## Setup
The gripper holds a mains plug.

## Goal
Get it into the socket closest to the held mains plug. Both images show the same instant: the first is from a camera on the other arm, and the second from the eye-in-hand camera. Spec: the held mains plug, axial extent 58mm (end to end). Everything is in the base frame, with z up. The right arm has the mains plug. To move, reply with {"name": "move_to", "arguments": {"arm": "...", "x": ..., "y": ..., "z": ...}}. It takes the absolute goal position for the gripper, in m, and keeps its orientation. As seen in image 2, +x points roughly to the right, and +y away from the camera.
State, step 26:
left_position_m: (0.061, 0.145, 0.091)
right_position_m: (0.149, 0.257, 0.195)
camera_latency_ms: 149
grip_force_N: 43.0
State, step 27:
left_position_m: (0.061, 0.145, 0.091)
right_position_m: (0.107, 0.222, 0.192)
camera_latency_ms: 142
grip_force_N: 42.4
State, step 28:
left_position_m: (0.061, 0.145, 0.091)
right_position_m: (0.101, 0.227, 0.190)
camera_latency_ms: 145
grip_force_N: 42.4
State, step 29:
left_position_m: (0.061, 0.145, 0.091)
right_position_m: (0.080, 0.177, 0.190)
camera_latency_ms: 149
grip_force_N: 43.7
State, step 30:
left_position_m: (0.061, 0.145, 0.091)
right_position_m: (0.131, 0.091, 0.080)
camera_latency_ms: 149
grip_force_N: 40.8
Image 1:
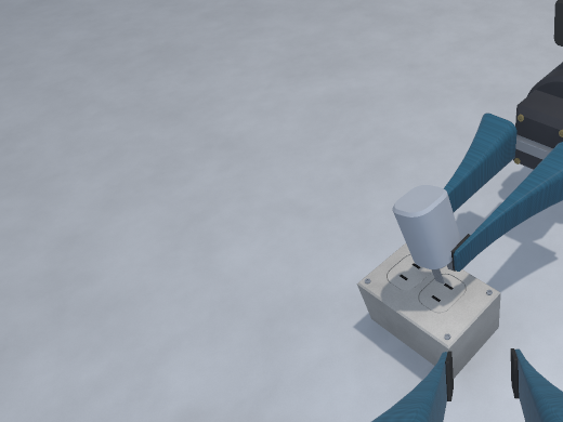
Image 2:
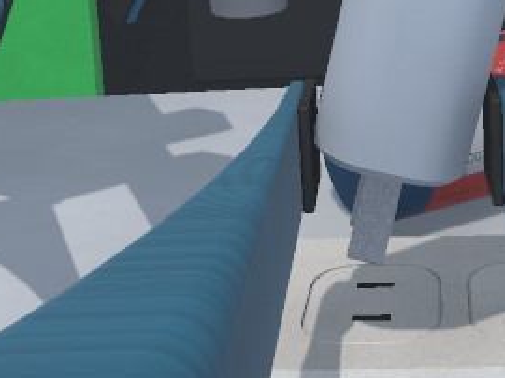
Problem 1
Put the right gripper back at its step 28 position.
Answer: {"name": "move_to", "arguments": {"arm": "right", "x": 0.101, "y": 0.227, "z": 0.190}}

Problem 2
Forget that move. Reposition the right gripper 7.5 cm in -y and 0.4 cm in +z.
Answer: {"name": "move_to", "arguments": {"arm": "right", "x": 0.131, "y": 0.016, "z": 0.084}}

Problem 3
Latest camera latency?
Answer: 149 ms

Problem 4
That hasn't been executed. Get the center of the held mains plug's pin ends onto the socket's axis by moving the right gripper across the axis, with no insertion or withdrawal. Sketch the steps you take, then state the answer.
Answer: Now at (0.131, 0.091, 0.080)
Move by (0.001, 0.005, 0.000)
x: 0.131 + 0.001 = 0.132
y: 0.091 + 0.005 = 0.096
z: 0.080 + 0.000 = 0.080
Answer: {"name": "move_to", "arguments": {"arm": "right", "x": 0.132, "y": 0.096, "z": 0.080}}
